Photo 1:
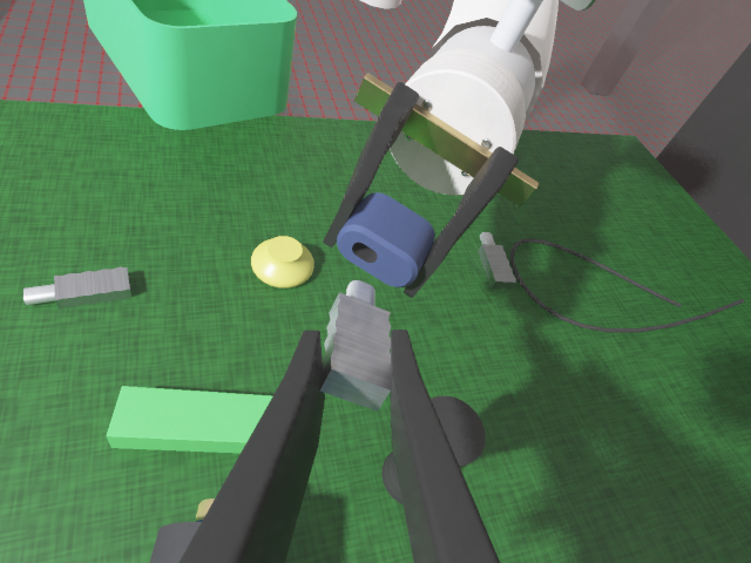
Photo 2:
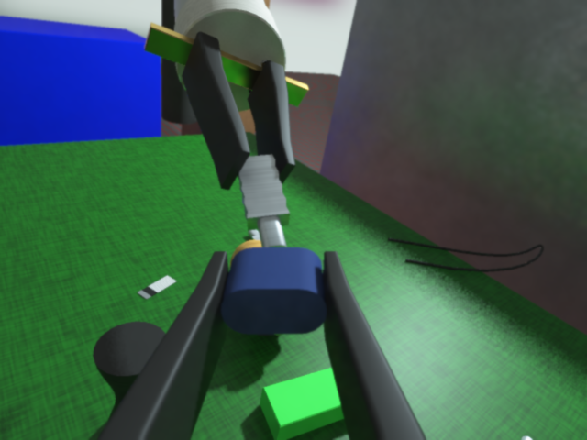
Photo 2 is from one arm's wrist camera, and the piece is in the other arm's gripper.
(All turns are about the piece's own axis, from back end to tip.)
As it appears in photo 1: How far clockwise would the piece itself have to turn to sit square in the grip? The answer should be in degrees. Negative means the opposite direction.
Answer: -25

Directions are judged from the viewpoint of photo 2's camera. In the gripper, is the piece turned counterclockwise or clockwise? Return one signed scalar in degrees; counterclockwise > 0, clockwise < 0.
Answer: +25

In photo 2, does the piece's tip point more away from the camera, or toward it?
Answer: Toward

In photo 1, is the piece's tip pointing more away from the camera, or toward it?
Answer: Away

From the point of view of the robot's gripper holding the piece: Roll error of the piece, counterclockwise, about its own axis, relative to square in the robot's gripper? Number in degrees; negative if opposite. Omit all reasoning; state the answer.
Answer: -25

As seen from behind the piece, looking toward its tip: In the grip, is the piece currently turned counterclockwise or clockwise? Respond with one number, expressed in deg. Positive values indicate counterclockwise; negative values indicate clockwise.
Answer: -25
